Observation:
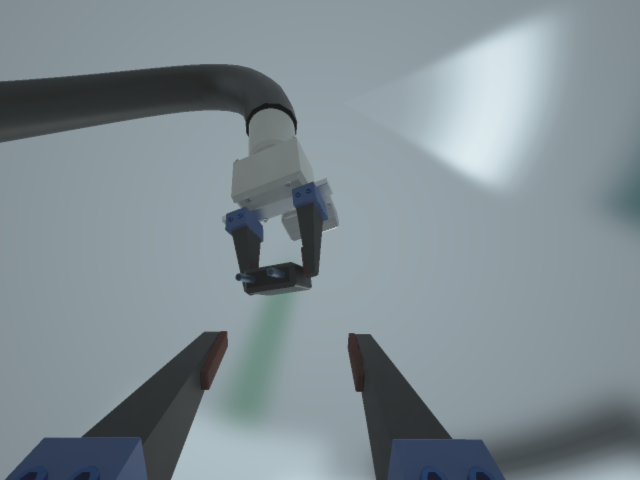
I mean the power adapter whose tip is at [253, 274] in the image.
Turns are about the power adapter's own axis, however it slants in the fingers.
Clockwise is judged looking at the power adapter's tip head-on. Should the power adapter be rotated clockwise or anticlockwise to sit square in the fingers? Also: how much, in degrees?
7 degrees anticlockwise
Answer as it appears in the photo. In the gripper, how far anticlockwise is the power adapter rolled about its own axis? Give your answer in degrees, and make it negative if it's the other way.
-7
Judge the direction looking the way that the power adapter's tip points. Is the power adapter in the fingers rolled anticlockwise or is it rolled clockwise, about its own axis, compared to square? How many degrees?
7 degrees anticlockwise
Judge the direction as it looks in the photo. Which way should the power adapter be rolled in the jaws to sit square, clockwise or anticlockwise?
Anticlockwise
